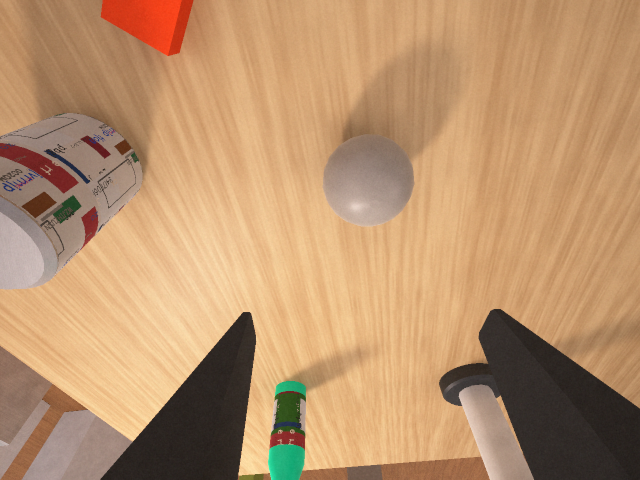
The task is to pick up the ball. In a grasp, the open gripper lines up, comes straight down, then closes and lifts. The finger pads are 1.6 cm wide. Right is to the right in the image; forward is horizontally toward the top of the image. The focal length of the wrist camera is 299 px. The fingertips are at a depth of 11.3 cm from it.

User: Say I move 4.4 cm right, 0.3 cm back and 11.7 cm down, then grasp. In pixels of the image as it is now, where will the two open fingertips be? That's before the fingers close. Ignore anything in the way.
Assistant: (344, 188) and (469, 187)

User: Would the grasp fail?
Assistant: Yes

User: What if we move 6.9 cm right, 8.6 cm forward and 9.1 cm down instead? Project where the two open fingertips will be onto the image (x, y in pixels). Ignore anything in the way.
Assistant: (414, 35) and (605, 35)

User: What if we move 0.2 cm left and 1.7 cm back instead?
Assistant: (254, 350) and (466, 348)

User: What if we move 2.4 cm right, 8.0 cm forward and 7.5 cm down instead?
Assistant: (314, 54) and (522, 54)
